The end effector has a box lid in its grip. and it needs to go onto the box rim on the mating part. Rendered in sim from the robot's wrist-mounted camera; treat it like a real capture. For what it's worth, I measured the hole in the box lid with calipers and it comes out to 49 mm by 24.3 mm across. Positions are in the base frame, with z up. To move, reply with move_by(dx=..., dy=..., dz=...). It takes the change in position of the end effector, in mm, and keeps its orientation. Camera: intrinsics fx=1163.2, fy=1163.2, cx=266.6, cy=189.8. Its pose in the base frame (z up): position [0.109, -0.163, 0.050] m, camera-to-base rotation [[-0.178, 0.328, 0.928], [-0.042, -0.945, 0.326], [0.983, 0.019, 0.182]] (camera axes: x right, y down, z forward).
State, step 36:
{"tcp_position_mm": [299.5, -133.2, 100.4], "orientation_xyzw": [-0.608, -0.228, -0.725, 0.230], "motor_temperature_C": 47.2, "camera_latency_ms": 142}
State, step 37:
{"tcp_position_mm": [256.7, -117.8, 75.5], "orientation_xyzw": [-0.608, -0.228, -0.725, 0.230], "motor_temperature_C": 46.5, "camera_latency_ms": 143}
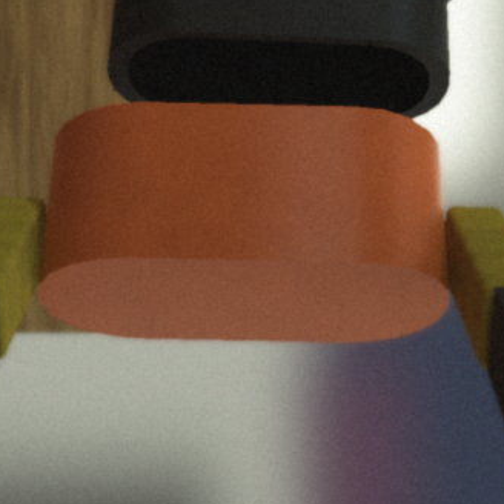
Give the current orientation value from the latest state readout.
[-0.608, -0.228, -0.725, 0.230]

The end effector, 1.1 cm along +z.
move_by(dx=0.0, dy=0.0, dz=11.0)

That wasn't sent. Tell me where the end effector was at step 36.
[299.5, -133.2, 100.4]

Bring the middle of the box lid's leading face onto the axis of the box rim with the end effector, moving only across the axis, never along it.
move_by(dx=-2.4, dy=-0.1, dz=3.6)
